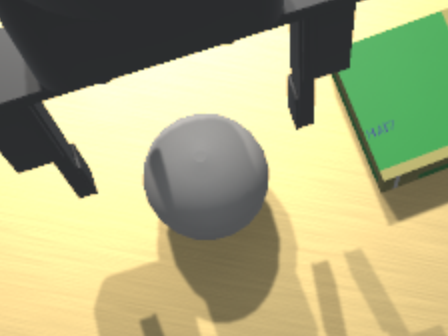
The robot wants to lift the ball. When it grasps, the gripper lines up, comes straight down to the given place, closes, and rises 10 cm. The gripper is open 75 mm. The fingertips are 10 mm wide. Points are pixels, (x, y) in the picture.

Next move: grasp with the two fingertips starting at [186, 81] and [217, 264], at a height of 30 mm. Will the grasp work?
Yes
